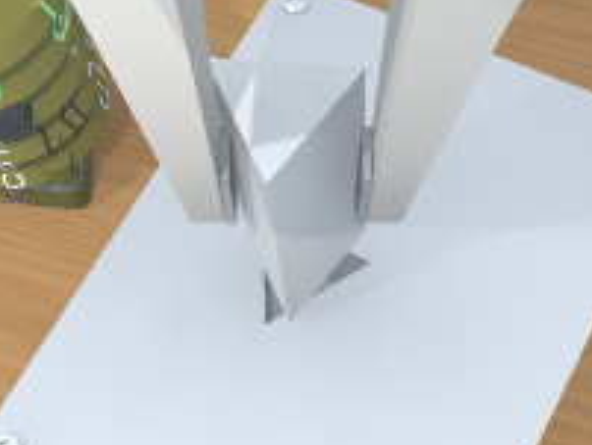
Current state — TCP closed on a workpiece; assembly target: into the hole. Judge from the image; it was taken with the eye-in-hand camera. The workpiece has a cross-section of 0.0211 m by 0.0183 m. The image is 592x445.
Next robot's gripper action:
Roll the workpiece 21° clockwise, as seen from its top. Then slide it straight in.
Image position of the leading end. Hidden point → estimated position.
[298, 259]
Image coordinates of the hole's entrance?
[299, 266]
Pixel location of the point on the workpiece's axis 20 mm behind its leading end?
[290, 195]
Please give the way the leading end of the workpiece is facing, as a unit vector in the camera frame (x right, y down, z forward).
[0.06, 0.30, 0.95]
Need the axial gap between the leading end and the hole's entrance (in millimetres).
2.5
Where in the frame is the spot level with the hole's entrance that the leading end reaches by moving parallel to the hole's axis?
[299, 266]
